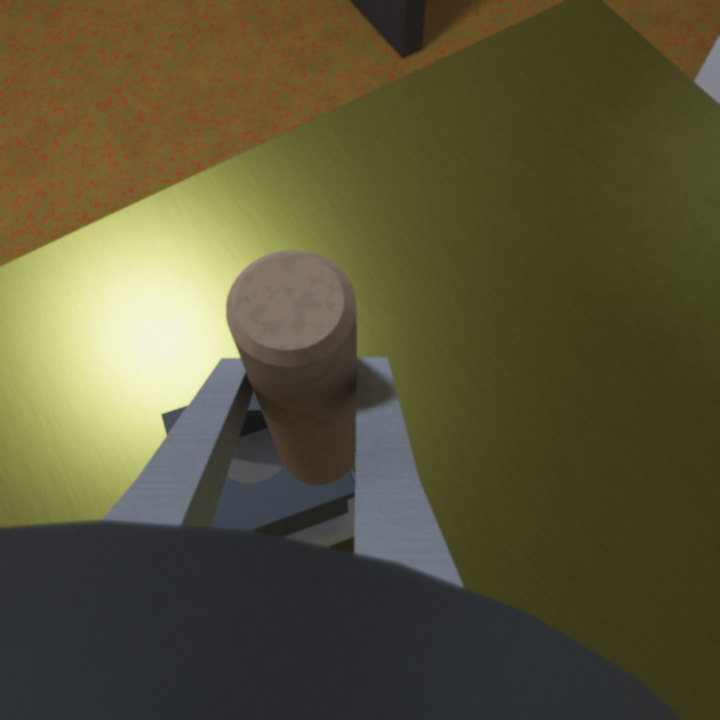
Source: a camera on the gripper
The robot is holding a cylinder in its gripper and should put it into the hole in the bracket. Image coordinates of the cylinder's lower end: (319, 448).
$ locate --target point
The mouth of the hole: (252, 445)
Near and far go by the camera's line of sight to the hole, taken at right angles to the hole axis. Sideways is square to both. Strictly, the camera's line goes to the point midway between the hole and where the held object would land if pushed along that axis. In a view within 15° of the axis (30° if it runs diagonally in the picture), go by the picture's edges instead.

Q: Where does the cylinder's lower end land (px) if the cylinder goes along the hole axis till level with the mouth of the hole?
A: (326, 483)
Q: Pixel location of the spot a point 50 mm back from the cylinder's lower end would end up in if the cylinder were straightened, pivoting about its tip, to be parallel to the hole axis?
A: (306, 378)
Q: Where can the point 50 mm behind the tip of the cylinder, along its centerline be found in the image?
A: (306, 384)
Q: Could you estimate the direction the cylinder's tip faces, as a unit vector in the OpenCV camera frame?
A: [0.00, 0.40, 0.92]
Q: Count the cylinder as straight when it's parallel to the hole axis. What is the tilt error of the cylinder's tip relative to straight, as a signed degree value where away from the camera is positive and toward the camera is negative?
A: +1.6°
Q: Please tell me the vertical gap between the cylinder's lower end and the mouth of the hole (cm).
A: 3.93 cm
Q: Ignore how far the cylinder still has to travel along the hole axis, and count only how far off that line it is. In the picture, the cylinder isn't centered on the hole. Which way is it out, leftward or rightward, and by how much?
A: Rightward, 19.1 mm
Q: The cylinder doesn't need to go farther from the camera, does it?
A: Yes, it does.
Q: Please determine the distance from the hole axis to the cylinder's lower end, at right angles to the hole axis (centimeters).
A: 2.87 cm
